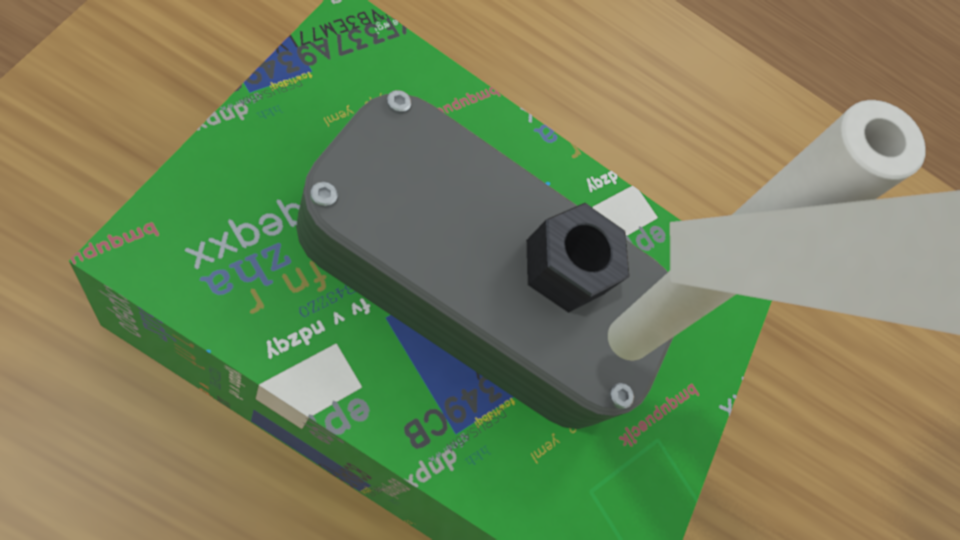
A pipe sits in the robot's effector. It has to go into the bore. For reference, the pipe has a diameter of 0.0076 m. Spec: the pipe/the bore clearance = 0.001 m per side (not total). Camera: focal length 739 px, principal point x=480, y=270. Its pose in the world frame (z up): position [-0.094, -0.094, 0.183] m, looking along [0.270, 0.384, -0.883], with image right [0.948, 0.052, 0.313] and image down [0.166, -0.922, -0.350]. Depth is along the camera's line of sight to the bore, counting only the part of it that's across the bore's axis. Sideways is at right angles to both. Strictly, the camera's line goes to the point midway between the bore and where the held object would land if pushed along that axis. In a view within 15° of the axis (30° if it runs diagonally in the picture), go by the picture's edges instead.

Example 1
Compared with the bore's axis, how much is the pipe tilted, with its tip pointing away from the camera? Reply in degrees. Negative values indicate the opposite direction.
9

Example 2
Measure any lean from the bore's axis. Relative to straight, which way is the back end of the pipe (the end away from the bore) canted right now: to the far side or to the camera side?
Camera side

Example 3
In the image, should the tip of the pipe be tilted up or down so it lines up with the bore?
up

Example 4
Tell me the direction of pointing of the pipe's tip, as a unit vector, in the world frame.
[0.18, 0.03, -0.98]

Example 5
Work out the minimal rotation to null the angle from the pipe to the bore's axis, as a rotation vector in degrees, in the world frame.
[-2, 10, 0]

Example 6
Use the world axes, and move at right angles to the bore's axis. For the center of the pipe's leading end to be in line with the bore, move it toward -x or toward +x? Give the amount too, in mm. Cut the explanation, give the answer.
-x, 3.1 mm

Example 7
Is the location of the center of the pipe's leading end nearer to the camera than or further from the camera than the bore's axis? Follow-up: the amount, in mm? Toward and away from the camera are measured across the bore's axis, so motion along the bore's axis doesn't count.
nearer, 10.3 mm

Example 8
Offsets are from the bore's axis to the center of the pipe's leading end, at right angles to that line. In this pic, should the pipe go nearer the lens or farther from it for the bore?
Farther

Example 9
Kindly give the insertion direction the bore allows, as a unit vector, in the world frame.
[0.00, 0.00, -1.00]

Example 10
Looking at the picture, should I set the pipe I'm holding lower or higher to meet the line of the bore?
higher

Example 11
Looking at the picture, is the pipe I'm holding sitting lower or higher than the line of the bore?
lower

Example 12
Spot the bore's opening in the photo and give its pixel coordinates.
x=588, y=247

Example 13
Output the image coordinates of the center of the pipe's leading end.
x=629, y=338

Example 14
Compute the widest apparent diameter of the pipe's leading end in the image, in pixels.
46 px

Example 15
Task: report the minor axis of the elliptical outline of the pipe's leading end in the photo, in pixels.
41 px

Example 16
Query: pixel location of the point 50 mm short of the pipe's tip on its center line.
x=786, y=214

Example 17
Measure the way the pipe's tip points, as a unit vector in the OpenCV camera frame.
[-0.14, 0.34, 0.93]

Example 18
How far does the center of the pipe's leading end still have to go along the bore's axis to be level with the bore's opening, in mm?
8.9 mm

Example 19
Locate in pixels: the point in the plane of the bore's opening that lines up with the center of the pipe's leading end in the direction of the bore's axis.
x=605, y=351
